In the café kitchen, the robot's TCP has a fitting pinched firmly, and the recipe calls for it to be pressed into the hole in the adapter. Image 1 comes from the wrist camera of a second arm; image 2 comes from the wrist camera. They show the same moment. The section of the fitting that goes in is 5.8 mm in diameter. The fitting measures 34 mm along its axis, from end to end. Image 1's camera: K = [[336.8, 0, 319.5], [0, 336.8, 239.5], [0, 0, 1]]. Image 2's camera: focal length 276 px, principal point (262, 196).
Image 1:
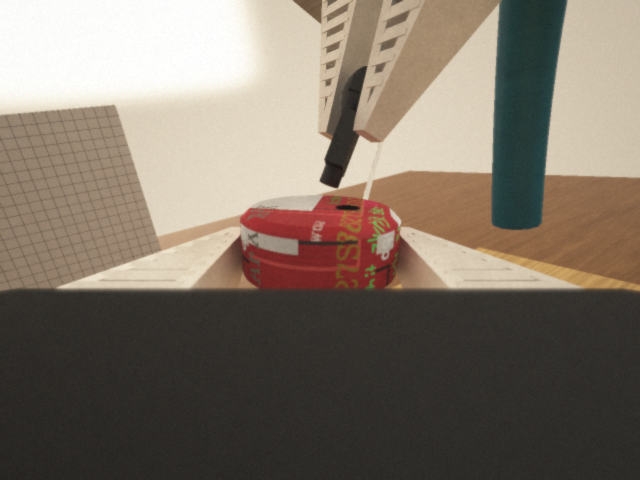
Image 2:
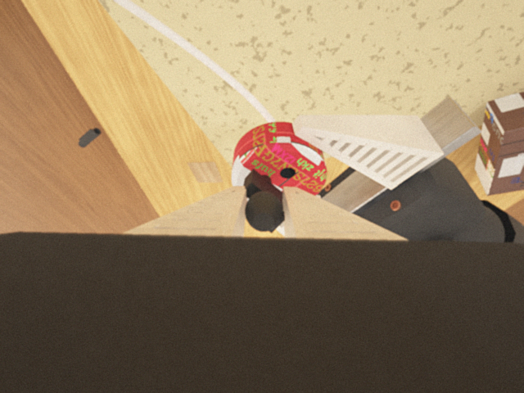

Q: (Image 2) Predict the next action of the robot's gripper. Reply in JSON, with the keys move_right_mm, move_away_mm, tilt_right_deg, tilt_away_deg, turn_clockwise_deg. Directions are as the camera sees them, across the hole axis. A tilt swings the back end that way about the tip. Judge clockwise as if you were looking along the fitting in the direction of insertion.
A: {"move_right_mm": 9.7, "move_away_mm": 1.1, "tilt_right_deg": 0, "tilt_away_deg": 25, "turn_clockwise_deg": 0}
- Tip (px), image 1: (328, 184)
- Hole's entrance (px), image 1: (347, 207)
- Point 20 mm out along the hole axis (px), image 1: (351, 128)
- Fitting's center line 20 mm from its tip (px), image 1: (354, 118)
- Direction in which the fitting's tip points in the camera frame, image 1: [-0.36, 0.93, 0.03]
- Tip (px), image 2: (264, 181)
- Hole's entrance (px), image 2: (287, 173)
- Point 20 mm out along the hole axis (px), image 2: (292, 211)
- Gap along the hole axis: 0.0046 m
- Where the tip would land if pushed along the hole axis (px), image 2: (264, 173)
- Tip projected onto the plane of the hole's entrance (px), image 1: (328, 201)
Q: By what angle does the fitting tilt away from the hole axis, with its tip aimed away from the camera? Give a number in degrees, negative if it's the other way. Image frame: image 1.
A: -17
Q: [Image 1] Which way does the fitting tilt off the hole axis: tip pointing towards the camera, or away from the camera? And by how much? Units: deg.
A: Towards, 17 degrees
